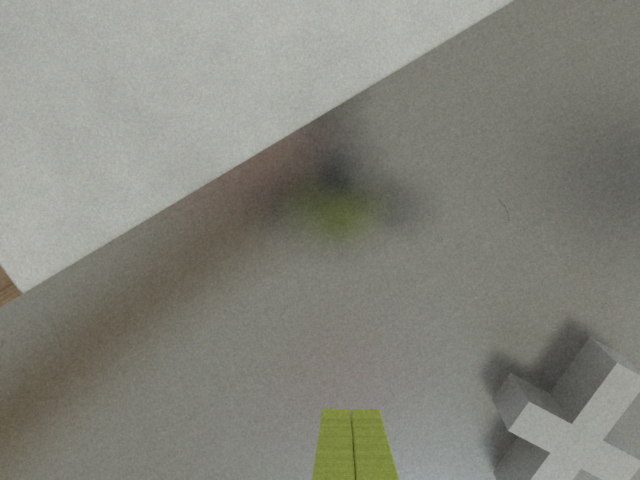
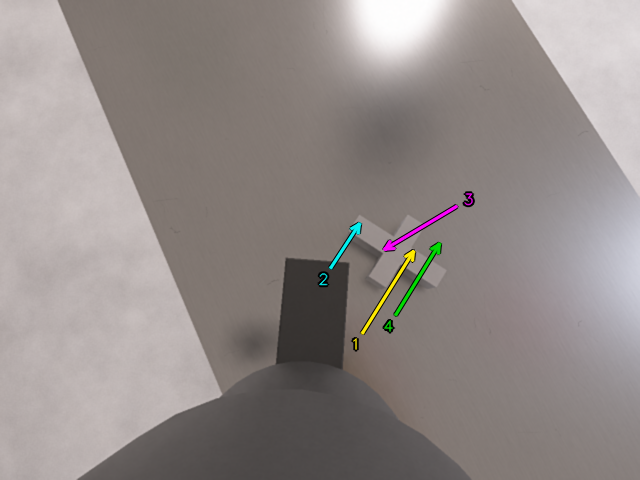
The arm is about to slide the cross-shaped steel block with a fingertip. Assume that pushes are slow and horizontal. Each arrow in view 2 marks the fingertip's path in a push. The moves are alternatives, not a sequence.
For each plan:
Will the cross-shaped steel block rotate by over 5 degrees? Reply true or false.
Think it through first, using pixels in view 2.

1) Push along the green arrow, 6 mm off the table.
Center of mass: (394, 252)
Path: (395, 314) to (439, 244)
Looking along the push, its line passes 27 mm right of the center of mass.
Pushing on the right turns it counterclockwise.
Answer: true

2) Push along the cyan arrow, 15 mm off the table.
Center of mass: (394, 252)
Path: (330, 267) to (359, 224)
Looking along the push, its line passes 35 mm left of the center of mass.
Pushing on the left turns it clockwise.
Answer: true
